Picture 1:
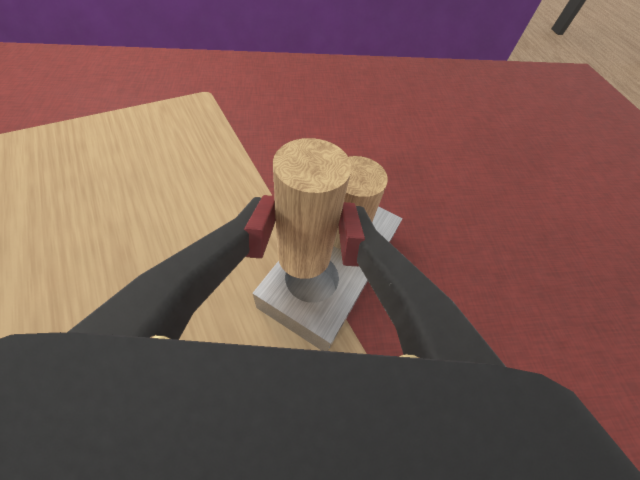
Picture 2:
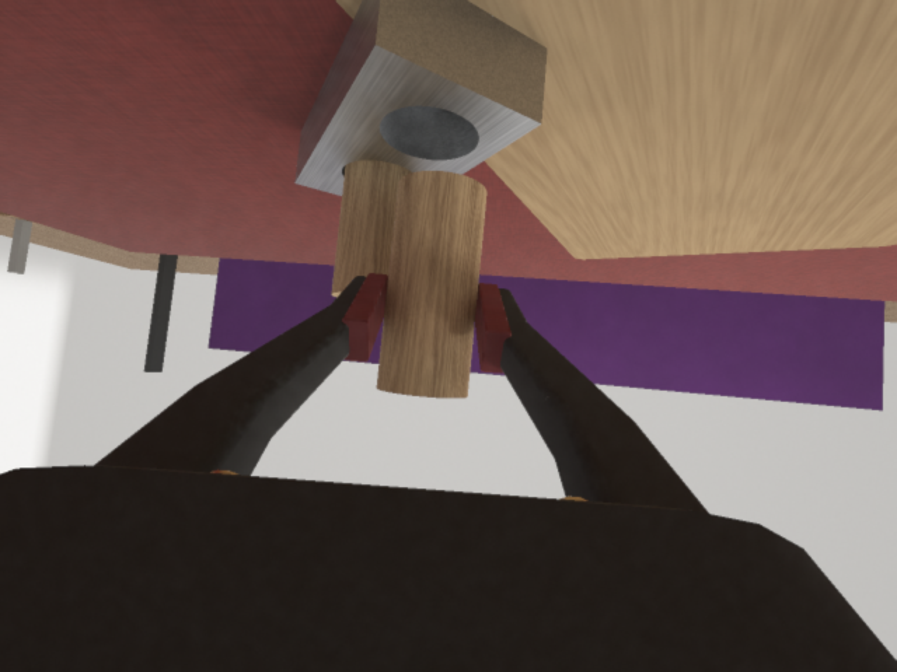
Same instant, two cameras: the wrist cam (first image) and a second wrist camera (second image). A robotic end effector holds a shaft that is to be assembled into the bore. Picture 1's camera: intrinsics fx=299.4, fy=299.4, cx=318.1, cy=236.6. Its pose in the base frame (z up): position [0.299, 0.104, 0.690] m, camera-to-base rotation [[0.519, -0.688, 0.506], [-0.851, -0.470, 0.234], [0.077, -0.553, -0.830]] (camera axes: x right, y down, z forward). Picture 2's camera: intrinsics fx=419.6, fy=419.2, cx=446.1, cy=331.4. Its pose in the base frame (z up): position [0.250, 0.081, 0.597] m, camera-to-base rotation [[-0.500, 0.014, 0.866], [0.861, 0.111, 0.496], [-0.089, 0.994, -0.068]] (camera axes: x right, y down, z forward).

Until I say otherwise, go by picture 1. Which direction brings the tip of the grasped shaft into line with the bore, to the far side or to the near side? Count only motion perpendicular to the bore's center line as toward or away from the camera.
Near side
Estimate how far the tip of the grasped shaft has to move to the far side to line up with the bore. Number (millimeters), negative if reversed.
-6.0
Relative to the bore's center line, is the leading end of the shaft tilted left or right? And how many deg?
0 deg
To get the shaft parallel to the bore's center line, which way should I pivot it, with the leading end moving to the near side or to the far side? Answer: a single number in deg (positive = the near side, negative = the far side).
-1
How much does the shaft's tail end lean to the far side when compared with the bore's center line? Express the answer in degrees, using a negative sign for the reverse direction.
1
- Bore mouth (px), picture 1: [312, 276]
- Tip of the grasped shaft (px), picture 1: [304, 254]
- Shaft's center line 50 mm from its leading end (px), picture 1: [309, 197]
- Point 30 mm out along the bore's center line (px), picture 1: [315, 252]
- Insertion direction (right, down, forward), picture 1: [-0.08, 0.55, 0.83]
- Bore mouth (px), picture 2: [429, 136]
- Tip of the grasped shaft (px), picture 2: [442, 190]
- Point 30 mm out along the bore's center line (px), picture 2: [421, 223]
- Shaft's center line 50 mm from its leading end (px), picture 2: [428, 333]
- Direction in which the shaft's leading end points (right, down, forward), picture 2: [0.10, -0.99, 0.06]
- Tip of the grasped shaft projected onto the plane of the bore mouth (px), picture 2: [446, 147]
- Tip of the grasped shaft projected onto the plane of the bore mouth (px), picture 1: [303, 267]
